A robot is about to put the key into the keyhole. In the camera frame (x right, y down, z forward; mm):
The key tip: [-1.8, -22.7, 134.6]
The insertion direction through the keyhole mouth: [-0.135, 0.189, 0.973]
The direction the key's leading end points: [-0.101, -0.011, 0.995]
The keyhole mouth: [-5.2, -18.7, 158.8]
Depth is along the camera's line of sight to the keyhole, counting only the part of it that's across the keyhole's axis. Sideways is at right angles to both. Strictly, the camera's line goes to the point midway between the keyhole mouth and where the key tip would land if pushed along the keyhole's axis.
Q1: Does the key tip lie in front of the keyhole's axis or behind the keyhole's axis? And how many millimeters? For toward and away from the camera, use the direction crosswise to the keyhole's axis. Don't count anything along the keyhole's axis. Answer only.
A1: 0.7 mm in front
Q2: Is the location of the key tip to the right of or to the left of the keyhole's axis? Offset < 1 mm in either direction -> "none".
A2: none
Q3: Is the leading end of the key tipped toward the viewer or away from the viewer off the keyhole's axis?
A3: away
